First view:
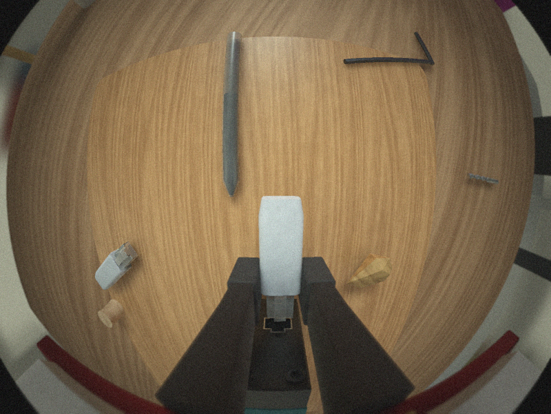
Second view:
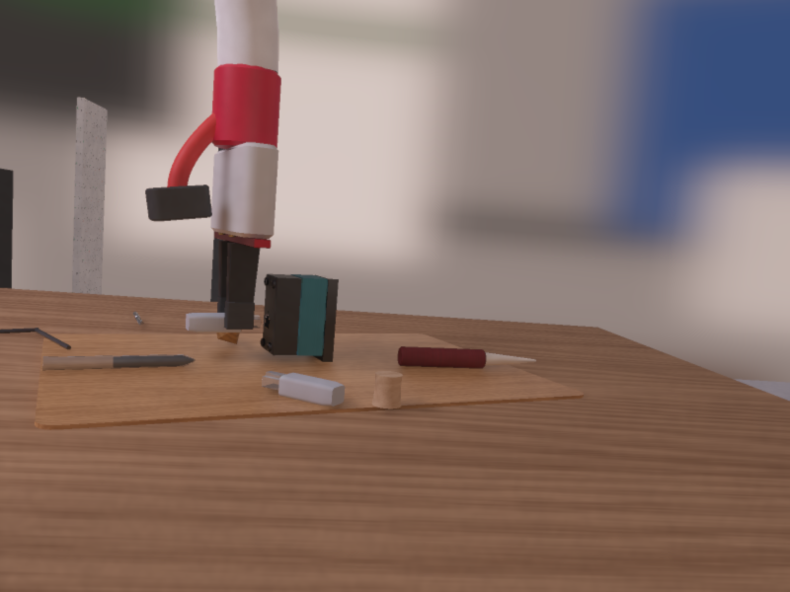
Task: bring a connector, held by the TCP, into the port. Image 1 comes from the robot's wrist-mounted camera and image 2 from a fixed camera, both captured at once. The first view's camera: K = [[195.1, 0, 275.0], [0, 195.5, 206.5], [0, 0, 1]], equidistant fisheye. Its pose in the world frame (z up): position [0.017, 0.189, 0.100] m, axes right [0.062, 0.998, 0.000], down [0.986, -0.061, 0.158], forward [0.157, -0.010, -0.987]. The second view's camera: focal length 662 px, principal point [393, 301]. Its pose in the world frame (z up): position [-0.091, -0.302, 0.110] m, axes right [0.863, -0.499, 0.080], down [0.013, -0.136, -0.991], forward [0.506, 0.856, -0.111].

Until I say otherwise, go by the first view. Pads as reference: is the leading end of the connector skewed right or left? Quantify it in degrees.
0 deg
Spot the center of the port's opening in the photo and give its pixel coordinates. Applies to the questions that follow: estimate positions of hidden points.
[277, 323]
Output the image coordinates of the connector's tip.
[279, 314]
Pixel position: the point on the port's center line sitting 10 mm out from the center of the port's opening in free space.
[278, 308]
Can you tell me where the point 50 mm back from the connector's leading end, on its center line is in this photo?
[280, 207]
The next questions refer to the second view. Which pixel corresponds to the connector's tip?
[259, 322]
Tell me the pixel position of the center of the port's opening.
[267, 323]
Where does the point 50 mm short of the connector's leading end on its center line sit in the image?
[192, 322]
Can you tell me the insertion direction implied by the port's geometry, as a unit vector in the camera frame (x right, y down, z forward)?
[0.89, 0.02, 0.45]
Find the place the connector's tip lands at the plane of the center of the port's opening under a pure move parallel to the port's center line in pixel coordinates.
[266, 322]
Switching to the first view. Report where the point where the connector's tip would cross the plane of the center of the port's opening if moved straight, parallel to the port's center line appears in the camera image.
[279, 323]
